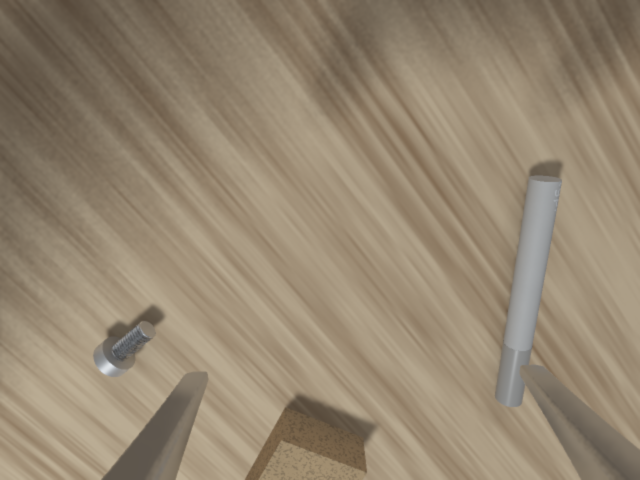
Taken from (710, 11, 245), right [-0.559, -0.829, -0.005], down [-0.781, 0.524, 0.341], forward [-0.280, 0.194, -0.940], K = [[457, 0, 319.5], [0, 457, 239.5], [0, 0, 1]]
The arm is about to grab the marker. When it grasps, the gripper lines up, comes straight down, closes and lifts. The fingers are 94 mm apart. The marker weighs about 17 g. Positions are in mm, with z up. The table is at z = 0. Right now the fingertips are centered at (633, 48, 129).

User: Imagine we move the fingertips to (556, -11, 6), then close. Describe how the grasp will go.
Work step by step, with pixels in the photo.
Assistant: Open fingertips: (420, 290) and (583, 286)
Their height above the table: 6 mm
Way in: clear.
The fingers overlap it by 11 mm from their tips.
Width at the pads: 15 mm
Once gripped, the pads press on it about 5° from head-on.
Weight: about 17 g
Center of mass: (525, 299), 6 mm horizontally from the middle of where it's gripped
The pads can hold that.
Answer: It's held firmly, and lifts cleanly.

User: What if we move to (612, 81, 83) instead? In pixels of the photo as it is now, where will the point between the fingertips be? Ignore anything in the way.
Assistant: (314, 378)

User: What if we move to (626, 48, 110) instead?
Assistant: (369, 354)
